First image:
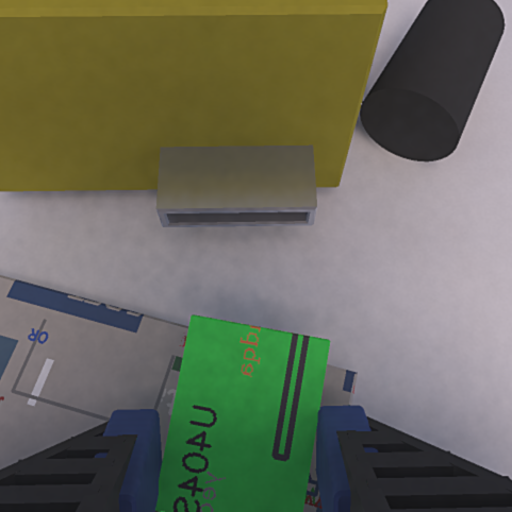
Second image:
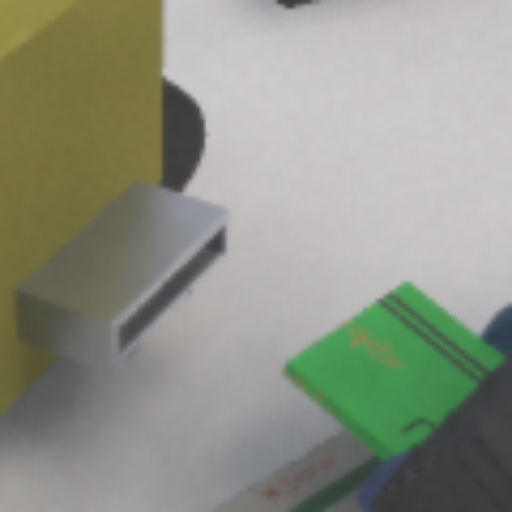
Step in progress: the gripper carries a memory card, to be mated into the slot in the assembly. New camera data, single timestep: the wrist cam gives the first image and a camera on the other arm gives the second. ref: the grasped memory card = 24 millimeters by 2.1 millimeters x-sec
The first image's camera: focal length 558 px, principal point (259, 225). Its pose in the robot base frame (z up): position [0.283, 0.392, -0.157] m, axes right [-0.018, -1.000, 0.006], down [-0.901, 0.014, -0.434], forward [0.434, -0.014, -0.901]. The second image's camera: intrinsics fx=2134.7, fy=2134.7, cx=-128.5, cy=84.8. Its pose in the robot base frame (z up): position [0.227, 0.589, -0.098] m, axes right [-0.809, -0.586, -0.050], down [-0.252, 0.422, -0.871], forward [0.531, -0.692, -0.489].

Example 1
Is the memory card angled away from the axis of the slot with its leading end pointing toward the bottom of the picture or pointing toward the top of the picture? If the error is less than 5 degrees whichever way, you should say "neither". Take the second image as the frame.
up
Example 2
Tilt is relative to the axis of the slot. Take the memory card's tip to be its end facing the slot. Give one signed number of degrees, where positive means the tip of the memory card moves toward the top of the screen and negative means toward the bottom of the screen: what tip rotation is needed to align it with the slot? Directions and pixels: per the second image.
-21
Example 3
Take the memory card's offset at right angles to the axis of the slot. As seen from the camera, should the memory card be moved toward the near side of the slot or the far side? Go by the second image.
near
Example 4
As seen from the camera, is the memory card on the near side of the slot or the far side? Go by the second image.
far
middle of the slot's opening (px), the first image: (237, 218)
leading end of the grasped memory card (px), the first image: (260, 327)
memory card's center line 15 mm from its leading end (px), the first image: (244, 416)
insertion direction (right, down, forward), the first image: [-0.02, -0.90, 0.43]
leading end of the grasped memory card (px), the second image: (345, 325)
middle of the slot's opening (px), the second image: (174, 289)
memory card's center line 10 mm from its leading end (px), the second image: (410, 379)
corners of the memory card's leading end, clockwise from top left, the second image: (286, 361), (407, 279), (401, 291), (280, 373)
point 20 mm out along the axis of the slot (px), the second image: (323, 341)
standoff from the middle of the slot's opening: 21 mm
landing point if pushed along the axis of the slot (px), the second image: (189, 272)
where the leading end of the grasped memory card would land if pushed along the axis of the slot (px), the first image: (258, 217)
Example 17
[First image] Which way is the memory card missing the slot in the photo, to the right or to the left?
It's missing it to the right.
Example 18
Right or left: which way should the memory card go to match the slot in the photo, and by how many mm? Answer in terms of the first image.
Left, 4 mm
